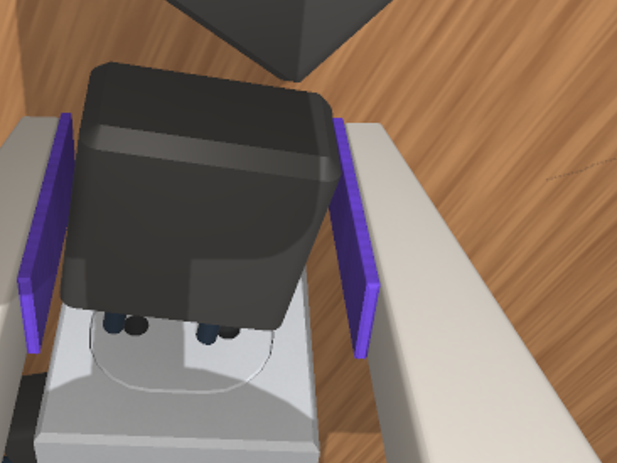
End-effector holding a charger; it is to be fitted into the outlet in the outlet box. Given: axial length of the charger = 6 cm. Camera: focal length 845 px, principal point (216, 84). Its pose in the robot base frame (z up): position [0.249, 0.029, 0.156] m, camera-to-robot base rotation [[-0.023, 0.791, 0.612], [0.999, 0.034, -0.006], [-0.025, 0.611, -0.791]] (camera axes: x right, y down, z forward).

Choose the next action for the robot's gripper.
Tilt the charger's back end 10° left, pivoting on its tip. Move the charger 5 mm right and 2 mm away from the camera. Then guide it straight in.

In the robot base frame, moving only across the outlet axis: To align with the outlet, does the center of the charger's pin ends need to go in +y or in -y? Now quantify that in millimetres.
+y, 4 mm

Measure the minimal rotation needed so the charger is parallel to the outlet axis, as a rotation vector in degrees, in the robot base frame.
[0, 0, 10]

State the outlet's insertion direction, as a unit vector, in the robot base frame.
[1.00, 0.00, 0.00]

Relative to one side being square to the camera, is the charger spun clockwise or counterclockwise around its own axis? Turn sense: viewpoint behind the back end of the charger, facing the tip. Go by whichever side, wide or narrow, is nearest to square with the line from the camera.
counterclockwise

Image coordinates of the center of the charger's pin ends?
(159, 331)

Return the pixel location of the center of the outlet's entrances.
(181, 326)

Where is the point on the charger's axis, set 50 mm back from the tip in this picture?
(204, 154)

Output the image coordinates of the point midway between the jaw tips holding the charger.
(201, 148)

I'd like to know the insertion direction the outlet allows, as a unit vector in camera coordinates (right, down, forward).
[-0.02, 0.79, 0.61]

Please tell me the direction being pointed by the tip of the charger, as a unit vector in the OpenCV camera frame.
[-0.19, 0.77, 0.61]

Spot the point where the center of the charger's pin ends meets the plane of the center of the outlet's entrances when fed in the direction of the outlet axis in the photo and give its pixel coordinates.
(160, 337)

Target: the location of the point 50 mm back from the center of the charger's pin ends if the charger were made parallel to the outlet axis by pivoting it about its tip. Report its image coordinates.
(154, 148)
